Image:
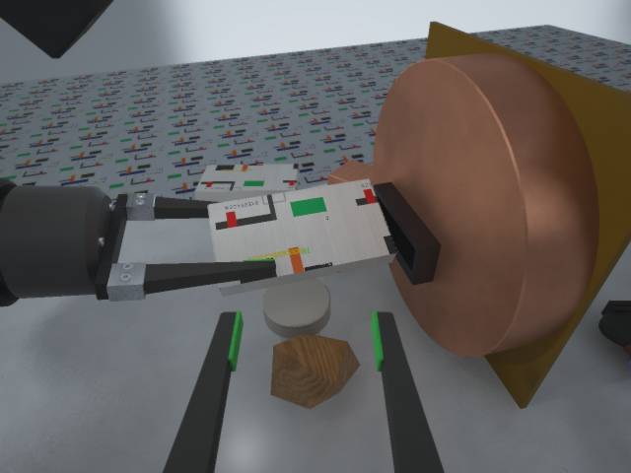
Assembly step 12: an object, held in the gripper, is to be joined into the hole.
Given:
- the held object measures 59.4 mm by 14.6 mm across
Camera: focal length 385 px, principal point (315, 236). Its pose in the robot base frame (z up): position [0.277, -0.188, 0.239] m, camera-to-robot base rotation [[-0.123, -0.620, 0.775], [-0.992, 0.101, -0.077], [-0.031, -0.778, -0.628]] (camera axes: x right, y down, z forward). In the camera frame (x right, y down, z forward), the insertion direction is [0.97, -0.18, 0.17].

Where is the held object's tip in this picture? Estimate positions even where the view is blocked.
(381, 219)

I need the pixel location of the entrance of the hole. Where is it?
(391, 231)

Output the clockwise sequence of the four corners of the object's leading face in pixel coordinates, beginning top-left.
(370, 179), (397, 252), (393, 261), (366, 190)

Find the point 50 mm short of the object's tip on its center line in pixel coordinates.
(310, 232)

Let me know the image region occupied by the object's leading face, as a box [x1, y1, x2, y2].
[366, 179, 397, 261]

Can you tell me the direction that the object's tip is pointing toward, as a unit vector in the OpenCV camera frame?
[0.97, -0.18, 0.17]

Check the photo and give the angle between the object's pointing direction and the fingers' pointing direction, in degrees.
11°

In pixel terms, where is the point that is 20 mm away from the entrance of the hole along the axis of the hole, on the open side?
(364, 236)

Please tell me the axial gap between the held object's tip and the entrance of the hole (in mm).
6 mm

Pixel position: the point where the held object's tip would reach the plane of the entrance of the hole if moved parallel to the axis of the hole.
(389, 217)

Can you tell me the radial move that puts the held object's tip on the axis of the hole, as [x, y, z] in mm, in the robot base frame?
[-5.8, -0.7, -7.5]

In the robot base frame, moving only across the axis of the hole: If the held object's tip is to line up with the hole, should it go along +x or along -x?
-x

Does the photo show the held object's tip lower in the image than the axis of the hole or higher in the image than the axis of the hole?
Higher

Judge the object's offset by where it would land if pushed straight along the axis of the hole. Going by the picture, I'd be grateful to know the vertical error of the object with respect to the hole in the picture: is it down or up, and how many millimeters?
Up, 9 mm

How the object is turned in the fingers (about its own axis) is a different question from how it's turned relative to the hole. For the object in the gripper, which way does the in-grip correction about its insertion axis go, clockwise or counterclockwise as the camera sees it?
counterclockwise

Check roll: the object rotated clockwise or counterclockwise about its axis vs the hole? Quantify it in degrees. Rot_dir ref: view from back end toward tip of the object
Clockwise, 23°

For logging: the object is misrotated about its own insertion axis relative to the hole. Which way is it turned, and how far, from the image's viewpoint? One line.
clockwise 23 degrees
